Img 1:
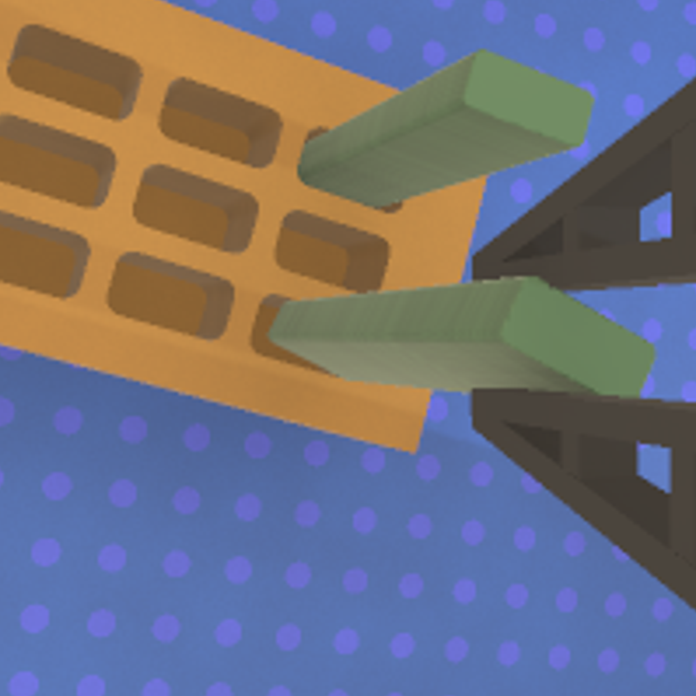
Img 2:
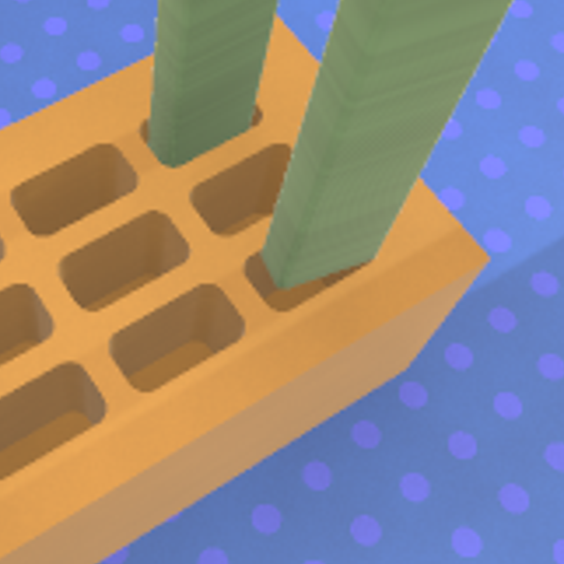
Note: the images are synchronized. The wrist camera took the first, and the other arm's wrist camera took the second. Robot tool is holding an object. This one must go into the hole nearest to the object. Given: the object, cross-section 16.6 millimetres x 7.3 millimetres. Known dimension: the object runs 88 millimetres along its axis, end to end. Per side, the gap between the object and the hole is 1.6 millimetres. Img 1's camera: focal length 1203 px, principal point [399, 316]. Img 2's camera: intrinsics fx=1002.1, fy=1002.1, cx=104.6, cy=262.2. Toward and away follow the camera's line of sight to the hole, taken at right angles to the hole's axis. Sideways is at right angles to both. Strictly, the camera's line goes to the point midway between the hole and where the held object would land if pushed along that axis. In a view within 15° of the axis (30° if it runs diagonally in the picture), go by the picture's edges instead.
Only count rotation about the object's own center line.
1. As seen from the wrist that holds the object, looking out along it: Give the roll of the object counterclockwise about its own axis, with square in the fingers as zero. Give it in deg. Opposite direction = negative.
-26

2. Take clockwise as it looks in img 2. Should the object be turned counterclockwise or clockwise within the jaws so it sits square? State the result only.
counterclockwise

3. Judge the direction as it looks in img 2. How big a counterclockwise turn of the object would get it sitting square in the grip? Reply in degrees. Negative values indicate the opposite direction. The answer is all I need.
26

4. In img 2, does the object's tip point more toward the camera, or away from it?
away
